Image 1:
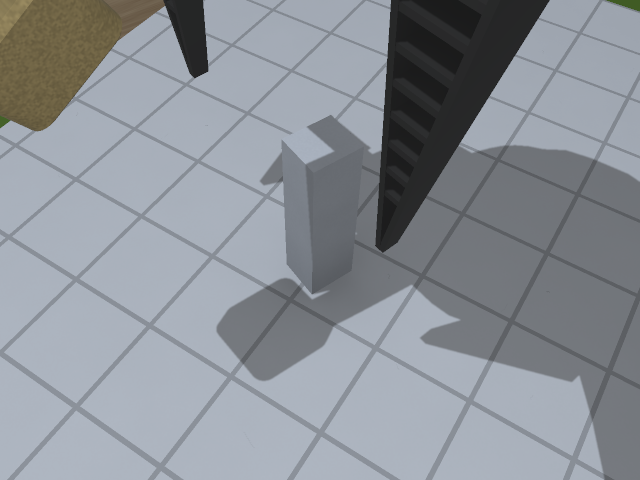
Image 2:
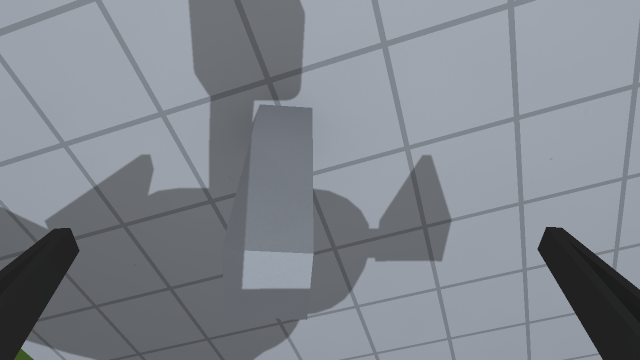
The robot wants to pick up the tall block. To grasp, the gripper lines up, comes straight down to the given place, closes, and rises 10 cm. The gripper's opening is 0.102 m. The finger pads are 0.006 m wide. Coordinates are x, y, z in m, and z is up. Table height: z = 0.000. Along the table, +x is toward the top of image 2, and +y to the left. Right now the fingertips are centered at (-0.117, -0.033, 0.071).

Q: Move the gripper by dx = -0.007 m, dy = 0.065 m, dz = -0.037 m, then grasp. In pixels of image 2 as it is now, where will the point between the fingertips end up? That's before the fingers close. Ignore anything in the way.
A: (94, 176)

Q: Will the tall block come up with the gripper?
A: No.
